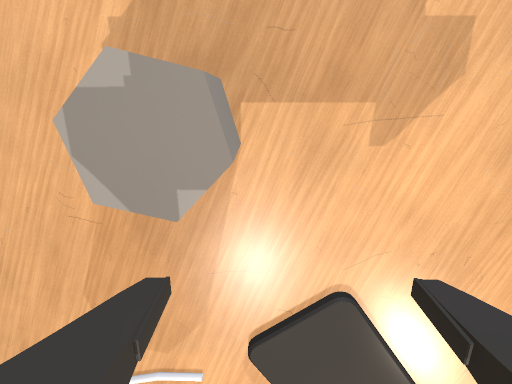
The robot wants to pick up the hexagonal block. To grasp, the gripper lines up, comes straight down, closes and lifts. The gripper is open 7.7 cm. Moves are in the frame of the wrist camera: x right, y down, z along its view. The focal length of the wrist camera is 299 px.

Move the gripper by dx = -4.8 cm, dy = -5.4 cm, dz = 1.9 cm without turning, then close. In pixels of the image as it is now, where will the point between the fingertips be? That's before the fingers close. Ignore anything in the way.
(159, 129)

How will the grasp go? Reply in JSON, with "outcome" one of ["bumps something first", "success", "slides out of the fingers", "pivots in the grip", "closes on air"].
{"outcome": "success"}

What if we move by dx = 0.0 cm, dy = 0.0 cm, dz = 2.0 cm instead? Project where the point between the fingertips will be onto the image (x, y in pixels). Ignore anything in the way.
(284, 269)

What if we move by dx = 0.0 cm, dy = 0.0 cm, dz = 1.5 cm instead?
(285, 272)

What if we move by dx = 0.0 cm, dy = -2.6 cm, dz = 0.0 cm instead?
(290, 203)

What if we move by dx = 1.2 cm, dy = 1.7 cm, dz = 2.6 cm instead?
(312, 307)

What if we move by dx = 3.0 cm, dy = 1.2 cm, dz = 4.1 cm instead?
(344, 284)

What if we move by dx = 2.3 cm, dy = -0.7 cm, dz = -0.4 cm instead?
(366, 266)

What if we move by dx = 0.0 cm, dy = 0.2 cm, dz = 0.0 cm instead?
(290, 290)
